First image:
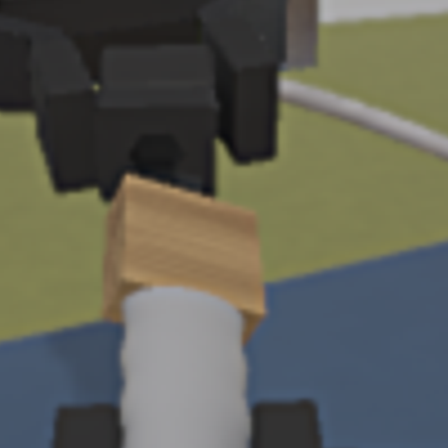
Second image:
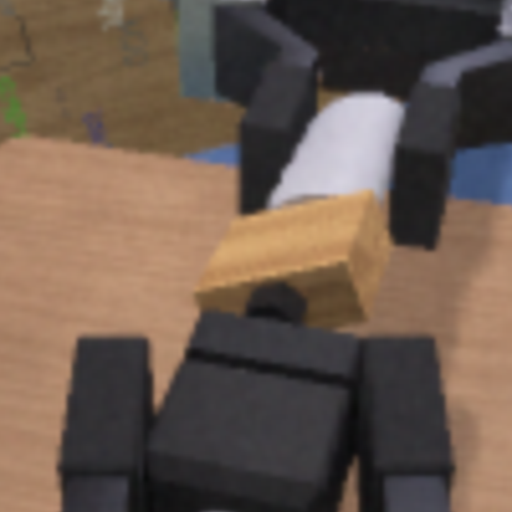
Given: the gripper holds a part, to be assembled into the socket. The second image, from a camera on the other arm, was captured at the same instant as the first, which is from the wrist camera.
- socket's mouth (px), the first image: (156, 155)
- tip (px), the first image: (180, 188)
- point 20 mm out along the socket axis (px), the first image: (155, 226)
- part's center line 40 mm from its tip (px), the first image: (185, 397)
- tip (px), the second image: (268, 330)
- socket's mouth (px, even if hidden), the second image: (281, 378)
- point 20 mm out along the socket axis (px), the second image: (318, 270)
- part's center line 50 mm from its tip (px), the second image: (343, 161)
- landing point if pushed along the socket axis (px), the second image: (251, 378)
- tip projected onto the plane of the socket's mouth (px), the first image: (179, 160)
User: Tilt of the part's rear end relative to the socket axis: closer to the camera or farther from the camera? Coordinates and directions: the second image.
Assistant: farther
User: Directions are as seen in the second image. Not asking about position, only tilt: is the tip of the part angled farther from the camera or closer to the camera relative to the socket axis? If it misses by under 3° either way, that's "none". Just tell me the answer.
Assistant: closer
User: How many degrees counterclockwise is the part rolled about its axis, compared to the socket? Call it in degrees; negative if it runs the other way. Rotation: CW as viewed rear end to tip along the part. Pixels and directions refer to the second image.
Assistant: -23
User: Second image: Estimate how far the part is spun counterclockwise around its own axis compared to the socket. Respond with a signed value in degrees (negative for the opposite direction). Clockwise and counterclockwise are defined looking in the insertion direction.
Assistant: -23
